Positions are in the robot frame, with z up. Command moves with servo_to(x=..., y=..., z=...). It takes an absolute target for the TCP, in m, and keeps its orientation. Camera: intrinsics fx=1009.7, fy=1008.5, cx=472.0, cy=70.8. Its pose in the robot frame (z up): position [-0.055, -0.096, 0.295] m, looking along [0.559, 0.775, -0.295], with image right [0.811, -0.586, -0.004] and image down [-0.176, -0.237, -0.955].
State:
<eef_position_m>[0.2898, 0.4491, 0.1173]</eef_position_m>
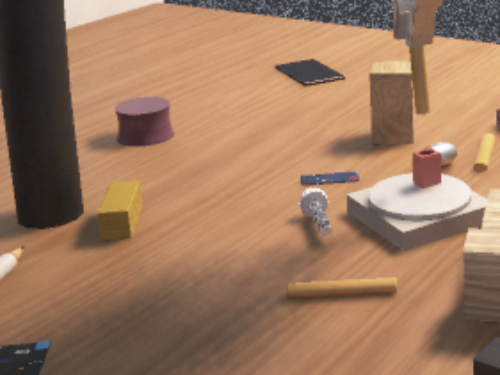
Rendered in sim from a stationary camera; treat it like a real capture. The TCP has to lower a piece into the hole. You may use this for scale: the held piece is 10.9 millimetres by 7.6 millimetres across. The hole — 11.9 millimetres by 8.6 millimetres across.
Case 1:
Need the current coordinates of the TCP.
[0.2898, 0.4491, 0.1173]
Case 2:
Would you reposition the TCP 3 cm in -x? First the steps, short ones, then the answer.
Now at [0.2898, 0.4491, 0.1173]
Move by [-0.0300, 0.0000, 0.0000]
x: 0.2898 - 0.0300 = 0.2598
y: 0.4491 + 0.0000 = 0.4491
z: 0.1173 + 0.0000 = 0.1173
Final answer: servo_to(x=0.2598, y=0.4491, z=0.1173)
